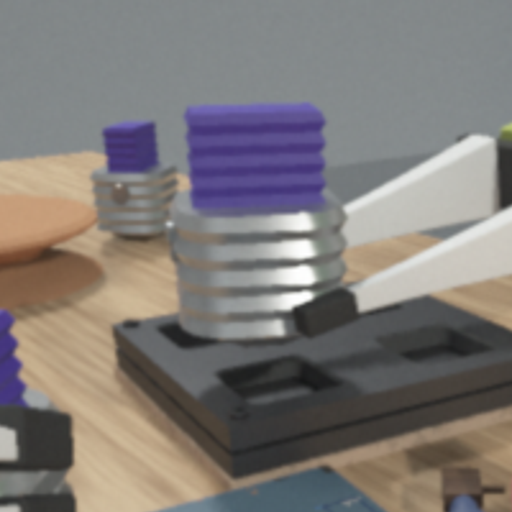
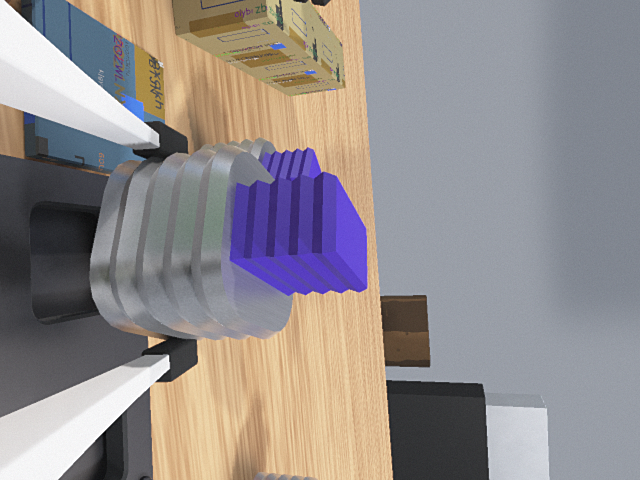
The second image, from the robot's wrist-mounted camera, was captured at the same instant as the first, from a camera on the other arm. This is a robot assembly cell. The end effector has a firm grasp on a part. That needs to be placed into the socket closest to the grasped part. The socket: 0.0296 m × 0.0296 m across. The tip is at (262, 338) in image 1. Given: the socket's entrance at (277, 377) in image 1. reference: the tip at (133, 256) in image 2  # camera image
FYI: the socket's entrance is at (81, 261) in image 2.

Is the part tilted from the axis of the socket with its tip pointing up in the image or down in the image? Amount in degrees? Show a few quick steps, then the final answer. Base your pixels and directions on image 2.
Tip at (133, 256)
50 mm back along its center line: (303, 242)
If it were straight, that would be at (304, 248)
The difference has a component of 5.7 px up in the image
At about 4.05 px/mm, that's 5.7 / 4.05 = 1.4 mm
Its back end leans asin(1.4 / 50) = 2° that way, so its tip points down in the image
So: Down, 2°
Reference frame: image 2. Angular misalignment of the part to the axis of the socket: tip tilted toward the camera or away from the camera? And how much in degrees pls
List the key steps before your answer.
Tip at (133, 256)
50 mm back along its center line: (303, 242)
If it were straight, that would be at (304, 248)
The difference has a component of 0.3 px toward the camera
At about 1.26 px/mm, that's 0.3 / 1.26 = 0.2 mm
Its back end leans asin(0.2 / 50) = 0° that way
So: 0°
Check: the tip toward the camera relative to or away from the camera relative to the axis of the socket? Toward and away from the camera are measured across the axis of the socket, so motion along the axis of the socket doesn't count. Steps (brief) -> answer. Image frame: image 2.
Image 2: tip at (133, 256), socket at (81, 261)
Image 1: tip at (262, 338), socket at (277, 377)
Let g be the gap along the axis, d the offset away from image 2's camera, and s the offset downward in image 2
s ≈ -0.5 mm
In image 2 it looks 12.8 mm out along the axis: 0.72 g + 0.7 d = 12.8
In image 1 it looks 11.6 mm out along the axis: 0.93 g - 0.16 d + 0.33 s = 11.6
Solving: g = 13.4 mm, d = 4.5 mm
So: Away
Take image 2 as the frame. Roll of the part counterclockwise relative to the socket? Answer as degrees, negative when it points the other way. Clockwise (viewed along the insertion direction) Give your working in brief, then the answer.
Across its tip, its midline runs from (129, 279) to (137, 234)
Matched to the socket, that would run from (135, 280) to (132, 232)
So it's rolled about 19° clockwise
So: -19
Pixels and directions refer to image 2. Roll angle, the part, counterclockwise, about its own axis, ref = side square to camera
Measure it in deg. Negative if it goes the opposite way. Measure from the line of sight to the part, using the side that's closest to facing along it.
-20
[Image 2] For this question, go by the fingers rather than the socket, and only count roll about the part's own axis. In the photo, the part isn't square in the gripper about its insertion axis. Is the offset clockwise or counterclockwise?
Clockwise
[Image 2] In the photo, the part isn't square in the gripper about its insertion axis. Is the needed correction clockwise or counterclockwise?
Counterclockwise
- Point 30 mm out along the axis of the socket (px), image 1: (272, 279)
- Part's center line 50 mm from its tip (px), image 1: (255, 159)
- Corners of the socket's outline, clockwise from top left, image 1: (212, 372), (298, 354), (345, 383), (253, 404)
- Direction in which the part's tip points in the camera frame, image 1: [0.00, 0.88, 0.47]
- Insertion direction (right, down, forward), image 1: [0.02, 0.89, 0.45]
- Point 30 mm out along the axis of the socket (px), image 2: (175, 256)
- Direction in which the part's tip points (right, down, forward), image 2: [-0.96, 0.08, 0.28]
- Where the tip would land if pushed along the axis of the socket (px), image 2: (94, 258)
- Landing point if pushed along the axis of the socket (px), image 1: (264, 381)
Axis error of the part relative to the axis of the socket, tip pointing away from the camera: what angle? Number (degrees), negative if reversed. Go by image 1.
1
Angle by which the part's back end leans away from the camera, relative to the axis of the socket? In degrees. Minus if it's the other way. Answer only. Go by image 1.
-1
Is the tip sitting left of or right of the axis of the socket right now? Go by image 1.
Left
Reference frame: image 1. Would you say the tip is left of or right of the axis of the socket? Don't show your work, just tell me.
Left
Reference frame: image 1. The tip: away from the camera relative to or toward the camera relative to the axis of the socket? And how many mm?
Toward, 2.5 mm
